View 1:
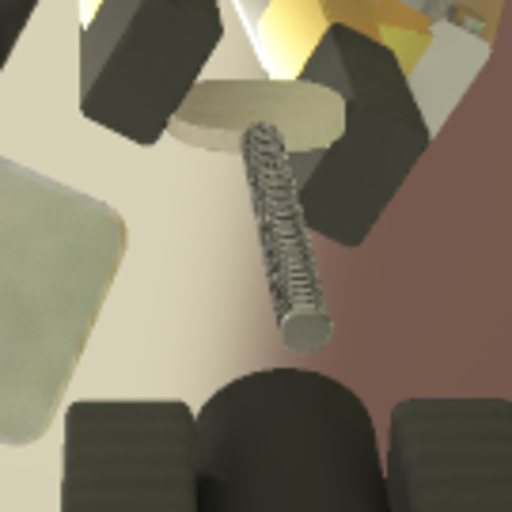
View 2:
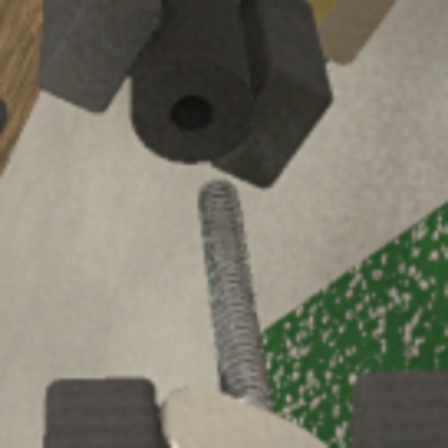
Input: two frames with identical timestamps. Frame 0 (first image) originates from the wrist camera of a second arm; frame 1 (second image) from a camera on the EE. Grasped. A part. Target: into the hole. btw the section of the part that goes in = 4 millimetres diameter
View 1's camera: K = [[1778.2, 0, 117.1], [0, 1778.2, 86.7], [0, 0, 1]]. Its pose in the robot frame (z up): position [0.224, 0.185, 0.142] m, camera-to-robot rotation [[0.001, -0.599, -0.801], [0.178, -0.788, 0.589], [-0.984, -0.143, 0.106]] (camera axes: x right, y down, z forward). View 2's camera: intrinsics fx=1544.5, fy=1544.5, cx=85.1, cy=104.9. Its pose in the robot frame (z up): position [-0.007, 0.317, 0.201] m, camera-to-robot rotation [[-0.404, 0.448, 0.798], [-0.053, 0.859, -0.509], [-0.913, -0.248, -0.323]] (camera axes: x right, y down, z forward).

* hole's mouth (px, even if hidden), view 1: (281, 440)
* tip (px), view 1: (305, 332)
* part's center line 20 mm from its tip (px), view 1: (276, 207)
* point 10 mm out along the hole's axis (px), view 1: (271, 352)
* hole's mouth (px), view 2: (192, 115)
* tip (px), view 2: (217, 195)
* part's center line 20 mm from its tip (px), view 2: (234, 317)
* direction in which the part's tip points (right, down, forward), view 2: [0.00, -0.46, 0.89]
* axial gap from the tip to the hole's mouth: 11.3 mm
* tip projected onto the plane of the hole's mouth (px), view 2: (210, 130)
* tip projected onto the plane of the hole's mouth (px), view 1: (320, 430)

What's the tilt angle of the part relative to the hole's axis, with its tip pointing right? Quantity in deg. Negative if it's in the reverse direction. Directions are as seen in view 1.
+2

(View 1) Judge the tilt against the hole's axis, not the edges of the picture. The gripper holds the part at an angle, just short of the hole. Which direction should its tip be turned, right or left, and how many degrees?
Left, 2 degrees

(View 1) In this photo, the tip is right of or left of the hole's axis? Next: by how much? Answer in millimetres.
2.7 mm right

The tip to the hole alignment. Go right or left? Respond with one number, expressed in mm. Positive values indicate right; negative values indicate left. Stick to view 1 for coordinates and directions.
-2.7

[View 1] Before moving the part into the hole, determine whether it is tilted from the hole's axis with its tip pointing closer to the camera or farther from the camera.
closer

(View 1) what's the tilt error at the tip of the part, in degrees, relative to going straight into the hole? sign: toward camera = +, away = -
+4°

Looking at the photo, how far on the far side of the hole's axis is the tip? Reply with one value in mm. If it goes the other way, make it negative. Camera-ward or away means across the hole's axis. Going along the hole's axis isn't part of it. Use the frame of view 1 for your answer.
-0.4
